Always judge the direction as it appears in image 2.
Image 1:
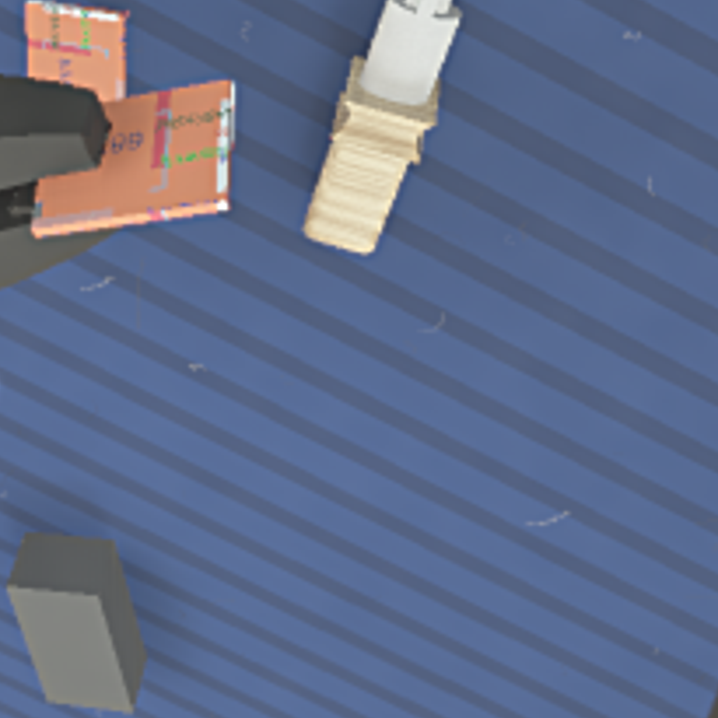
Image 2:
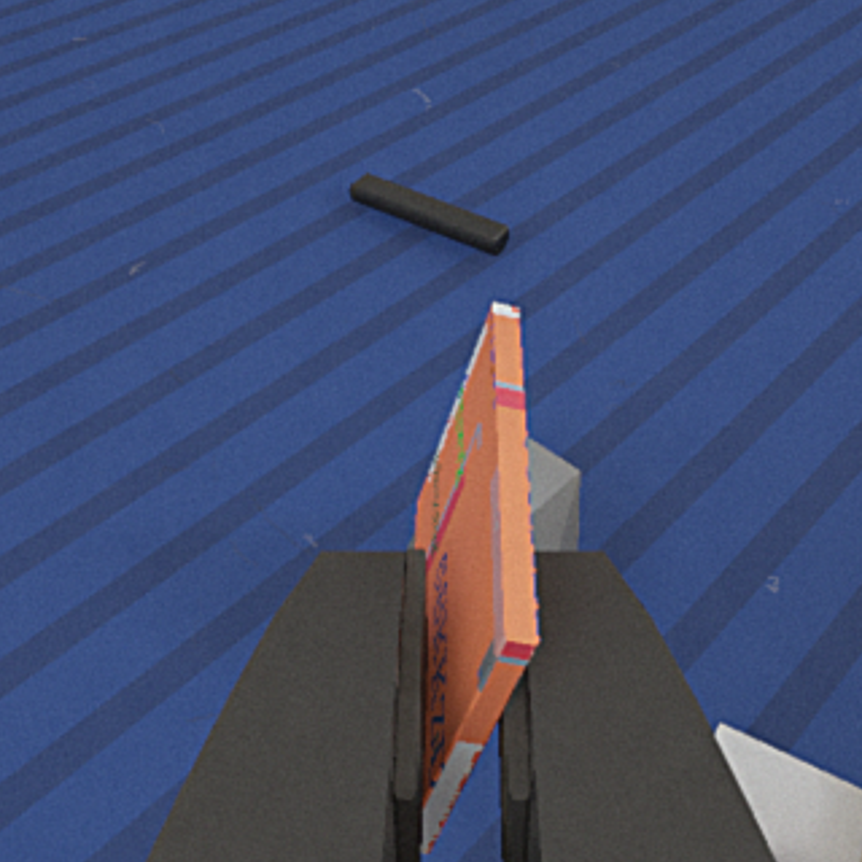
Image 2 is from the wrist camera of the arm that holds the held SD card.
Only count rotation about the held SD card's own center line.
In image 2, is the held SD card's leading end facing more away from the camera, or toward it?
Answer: away
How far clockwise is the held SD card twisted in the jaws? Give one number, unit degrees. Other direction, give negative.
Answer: +16.0
